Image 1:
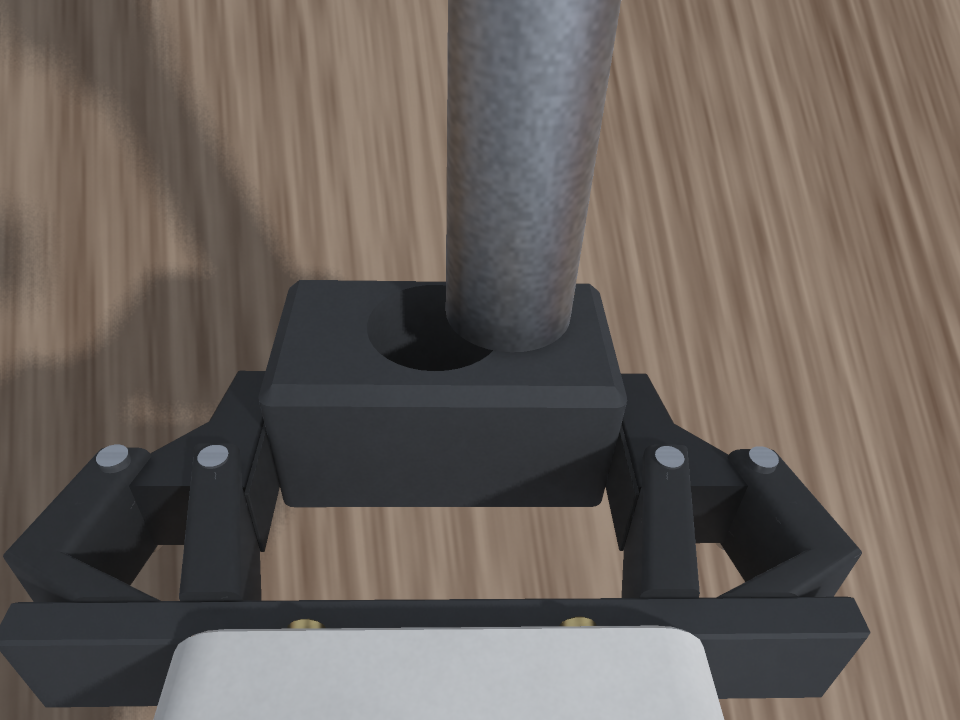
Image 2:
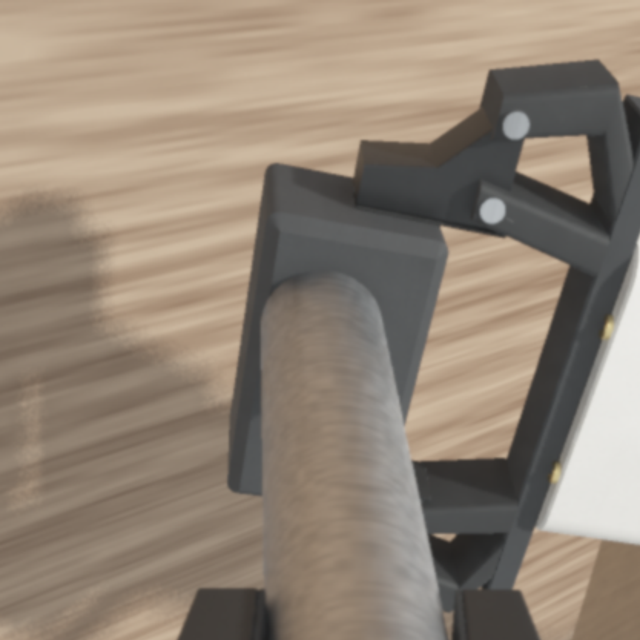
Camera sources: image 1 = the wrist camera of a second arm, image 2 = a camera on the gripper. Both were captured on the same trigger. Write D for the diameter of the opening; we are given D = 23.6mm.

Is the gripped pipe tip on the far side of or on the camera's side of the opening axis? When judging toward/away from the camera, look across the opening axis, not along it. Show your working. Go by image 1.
Image 1: tip at [508, 311], opening at [435, 324]
Image 2: tip at [321, 328], opening at [324, 389]
Let g be the gap along the axis, d the offset away from image 1's camera, and s the offset to the right in image 1
s ≈ 12.6 mm
In image 1 it looks 2.4 mm out along the axis: 0.78 g + 0.63 d - 0.04 s = 2.4
In image 2 it looks 0.6 mm across the axis (right is positive): -0.95 d + 0.31 s = 0.6
Solving: g = 0.9 mm, d = 3.5 mm
=> far side
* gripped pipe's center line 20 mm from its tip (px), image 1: [516, 210]
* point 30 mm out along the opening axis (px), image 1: [434, 163]
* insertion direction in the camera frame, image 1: [-0.03, 0.73, 0.68]
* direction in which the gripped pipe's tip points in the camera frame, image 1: [-0.03, 0.73, 0.68]
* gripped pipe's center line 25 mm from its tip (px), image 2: [329, 396]
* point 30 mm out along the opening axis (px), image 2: [333, 476]
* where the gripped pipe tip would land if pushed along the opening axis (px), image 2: [321, 325]
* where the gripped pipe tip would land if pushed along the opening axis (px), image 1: [507, 315]
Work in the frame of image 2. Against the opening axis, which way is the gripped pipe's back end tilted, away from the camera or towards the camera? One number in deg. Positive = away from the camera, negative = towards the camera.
0
